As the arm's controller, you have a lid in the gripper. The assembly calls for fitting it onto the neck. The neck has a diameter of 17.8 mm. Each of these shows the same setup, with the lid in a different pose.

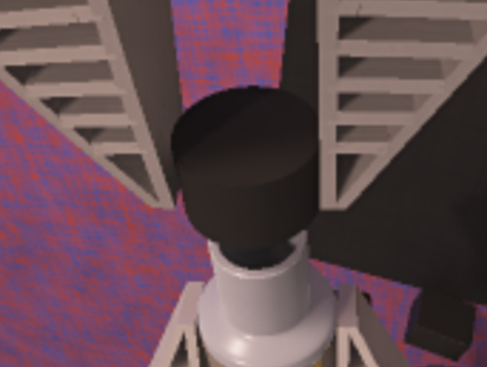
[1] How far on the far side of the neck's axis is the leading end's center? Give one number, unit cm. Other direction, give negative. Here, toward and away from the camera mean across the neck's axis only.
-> 0.00
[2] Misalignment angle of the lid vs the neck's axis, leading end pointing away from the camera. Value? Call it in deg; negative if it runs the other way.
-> 0.0
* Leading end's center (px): (252, 196)
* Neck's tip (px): (257, 237)
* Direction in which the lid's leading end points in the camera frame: [-0.02, 0.65, 0.76]
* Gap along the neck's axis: 1.05 cm

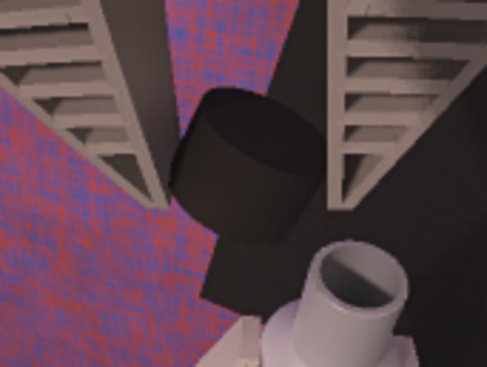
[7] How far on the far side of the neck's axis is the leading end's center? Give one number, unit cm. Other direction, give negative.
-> 0.05
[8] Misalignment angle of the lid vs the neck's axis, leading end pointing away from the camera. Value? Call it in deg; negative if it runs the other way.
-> -11.0
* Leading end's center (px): (230, 197)
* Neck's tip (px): (360, 276)
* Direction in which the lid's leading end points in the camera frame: [-0.49, 0.73, 0.48]
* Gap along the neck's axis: 0.97 cm
